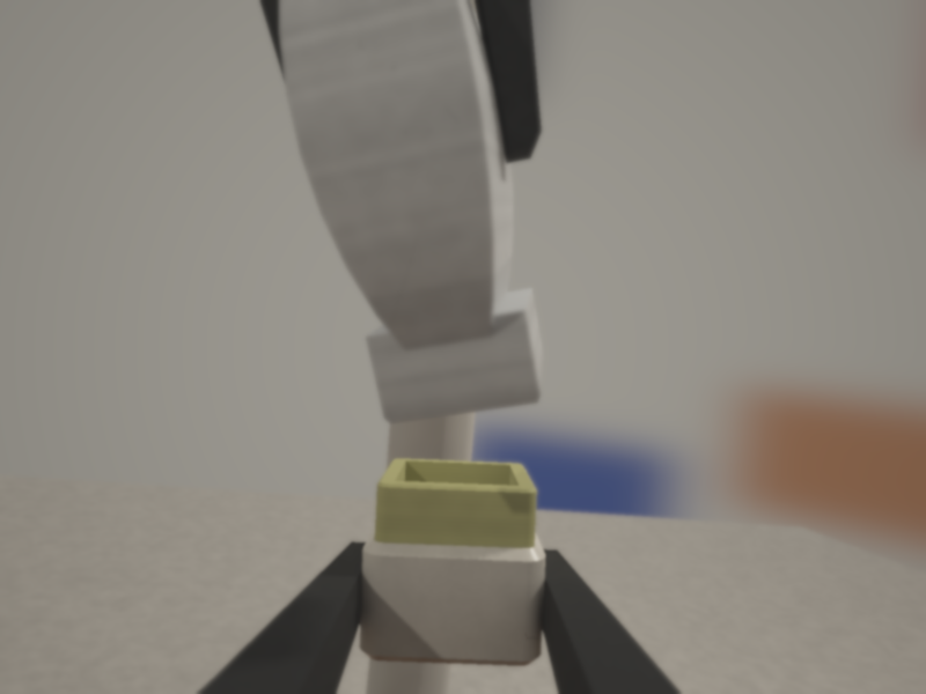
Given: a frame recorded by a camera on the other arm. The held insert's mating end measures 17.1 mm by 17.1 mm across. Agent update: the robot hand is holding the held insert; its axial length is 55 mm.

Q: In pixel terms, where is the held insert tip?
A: [472, 391]

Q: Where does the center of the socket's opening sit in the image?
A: [457, 472]

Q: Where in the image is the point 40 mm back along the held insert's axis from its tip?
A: [402, 39]

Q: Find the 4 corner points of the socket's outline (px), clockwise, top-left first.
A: [405, 460], [510, 464], [519, 485], [394, 481]

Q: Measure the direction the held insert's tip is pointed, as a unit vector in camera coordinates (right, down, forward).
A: [0.19, 0.96, 0.19]

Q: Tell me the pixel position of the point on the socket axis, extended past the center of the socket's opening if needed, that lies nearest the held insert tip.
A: [461, 383]

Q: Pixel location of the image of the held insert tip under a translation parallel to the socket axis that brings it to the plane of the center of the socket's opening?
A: [467, 507]

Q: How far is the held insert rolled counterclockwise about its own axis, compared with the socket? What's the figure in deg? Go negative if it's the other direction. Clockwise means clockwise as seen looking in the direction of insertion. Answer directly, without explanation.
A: -9

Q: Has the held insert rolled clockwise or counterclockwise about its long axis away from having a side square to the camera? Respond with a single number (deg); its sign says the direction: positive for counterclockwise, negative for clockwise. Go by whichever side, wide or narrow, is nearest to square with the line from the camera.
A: -11

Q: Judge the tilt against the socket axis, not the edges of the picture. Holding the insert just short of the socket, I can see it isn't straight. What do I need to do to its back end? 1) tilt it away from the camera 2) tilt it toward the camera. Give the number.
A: 1

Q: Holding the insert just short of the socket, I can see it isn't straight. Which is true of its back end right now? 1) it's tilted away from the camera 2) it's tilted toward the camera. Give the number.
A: 2

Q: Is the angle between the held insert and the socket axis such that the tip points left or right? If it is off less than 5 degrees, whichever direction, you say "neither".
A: right

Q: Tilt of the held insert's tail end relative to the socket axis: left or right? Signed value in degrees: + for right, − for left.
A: -13

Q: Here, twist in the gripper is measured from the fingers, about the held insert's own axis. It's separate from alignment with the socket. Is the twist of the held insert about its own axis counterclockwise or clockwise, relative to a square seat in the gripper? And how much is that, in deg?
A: clockwise, 9 degrees

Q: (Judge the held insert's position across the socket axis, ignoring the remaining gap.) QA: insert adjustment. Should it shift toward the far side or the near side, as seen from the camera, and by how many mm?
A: Far side, 22.9 mm

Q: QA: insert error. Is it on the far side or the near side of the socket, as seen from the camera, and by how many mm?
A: Near side, 22.9 mm
